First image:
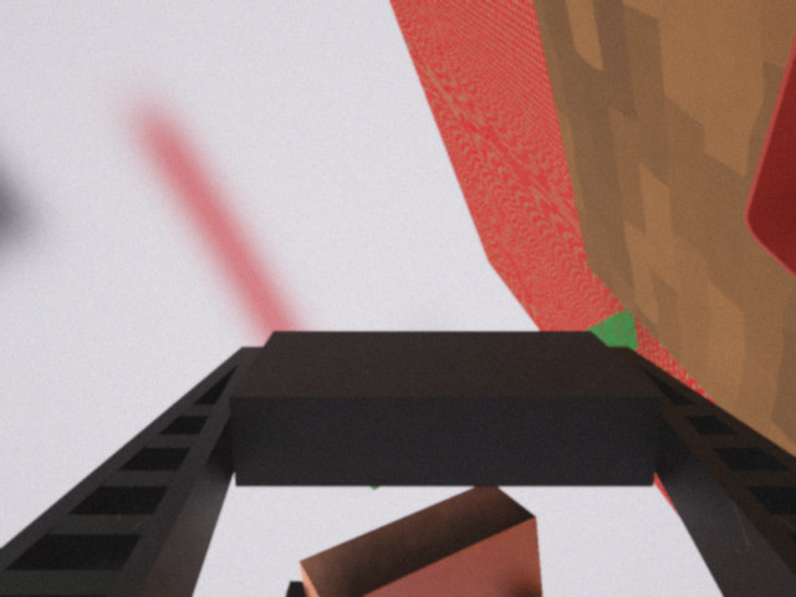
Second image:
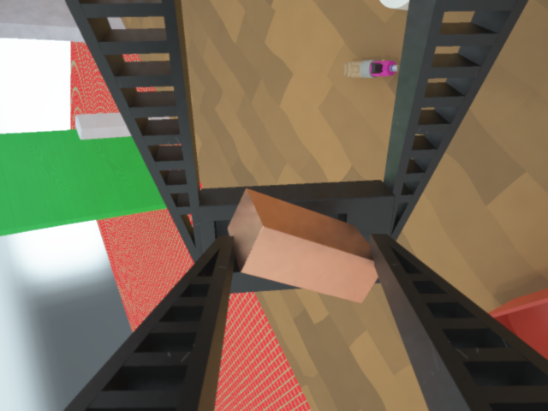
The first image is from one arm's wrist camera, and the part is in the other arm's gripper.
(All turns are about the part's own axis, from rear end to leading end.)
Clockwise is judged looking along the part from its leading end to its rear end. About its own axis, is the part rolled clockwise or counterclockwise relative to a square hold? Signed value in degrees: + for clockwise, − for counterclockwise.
-26.5
